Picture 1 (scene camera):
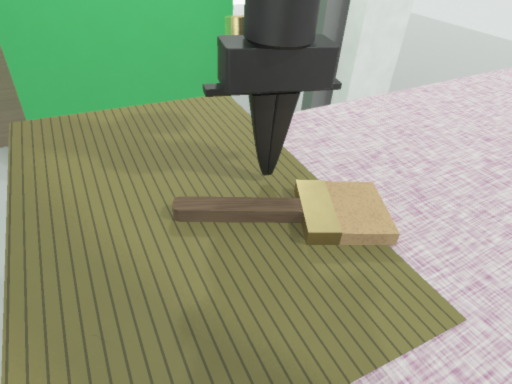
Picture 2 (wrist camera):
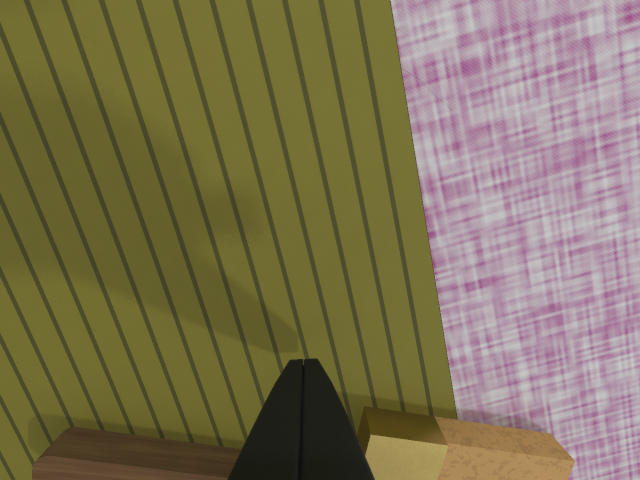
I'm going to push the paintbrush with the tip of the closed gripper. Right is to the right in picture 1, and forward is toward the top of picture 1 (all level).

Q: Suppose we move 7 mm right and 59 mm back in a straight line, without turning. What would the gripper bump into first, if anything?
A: The paintbrush
